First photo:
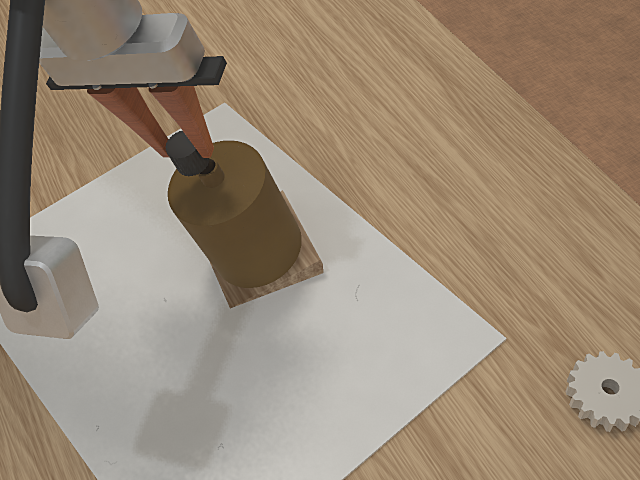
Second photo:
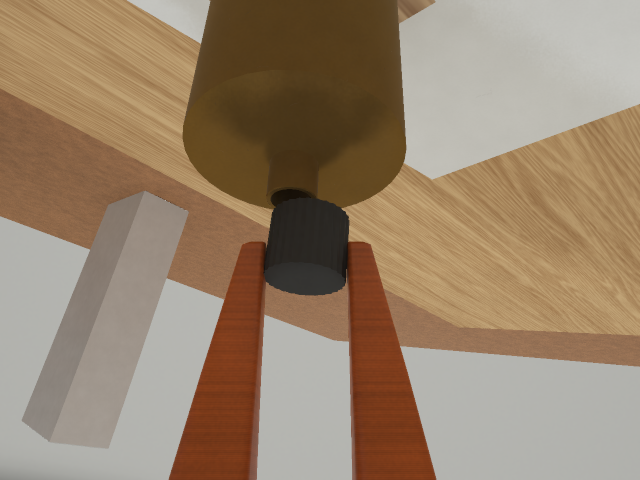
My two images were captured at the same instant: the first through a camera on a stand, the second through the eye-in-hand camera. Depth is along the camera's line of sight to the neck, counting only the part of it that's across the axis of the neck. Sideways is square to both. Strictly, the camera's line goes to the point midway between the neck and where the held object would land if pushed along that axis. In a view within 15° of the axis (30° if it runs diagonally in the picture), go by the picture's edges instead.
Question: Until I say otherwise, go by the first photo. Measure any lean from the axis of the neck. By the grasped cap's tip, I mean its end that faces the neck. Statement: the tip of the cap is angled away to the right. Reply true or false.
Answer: false
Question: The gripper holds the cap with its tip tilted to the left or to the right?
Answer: The tip is tilted to the left.
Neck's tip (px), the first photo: (206, 166)
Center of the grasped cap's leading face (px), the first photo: (193, 162)
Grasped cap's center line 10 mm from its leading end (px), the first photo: (187, 151)
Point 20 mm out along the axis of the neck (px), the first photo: (193, 146)
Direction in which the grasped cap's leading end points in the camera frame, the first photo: [0.22, 0.51, 0.83]
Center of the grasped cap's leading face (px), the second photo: (310, 219)
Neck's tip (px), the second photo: (291, 200)
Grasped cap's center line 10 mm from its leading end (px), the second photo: (307, 252)
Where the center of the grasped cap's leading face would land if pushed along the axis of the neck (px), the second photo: (311, 198)
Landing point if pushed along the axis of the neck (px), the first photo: (197, 168)
